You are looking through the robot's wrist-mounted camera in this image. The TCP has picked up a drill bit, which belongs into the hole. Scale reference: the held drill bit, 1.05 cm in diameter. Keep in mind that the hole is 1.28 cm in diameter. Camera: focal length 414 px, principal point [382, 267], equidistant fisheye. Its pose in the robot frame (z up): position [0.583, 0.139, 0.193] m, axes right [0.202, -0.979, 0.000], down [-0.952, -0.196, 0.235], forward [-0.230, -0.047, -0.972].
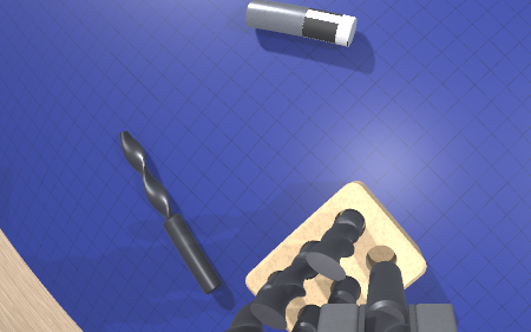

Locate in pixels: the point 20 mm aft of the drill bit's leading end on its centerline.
[386, 293]

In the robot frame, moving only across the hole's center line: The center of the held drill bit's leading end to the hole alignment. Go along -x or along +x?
-x

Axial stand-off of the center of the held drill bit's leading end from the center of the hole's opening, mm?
Unclear from nearly end-on: roughly 19 to 37 mm. A look from the side would settle it.

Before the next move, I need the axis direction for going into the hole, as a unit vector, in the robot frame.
[0.00, 0.00, -1.00]

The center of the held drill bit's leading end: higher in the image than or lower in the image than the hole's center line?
Higher

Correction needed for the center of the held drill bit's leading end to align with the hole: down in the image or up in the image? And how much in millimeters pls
2 mm down

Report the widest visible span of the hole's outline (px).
32

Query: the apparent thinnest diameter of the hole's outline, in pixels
31

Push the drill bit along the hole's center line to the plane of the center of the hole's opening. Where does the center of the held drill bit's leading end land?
[385, 255]

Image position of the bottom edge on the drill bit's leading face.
[385, 287]

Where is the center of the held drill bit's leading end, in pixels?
[385, 275]

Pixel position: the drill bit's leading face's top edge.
[385, 263]

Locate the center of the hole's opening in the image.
[381, 260]
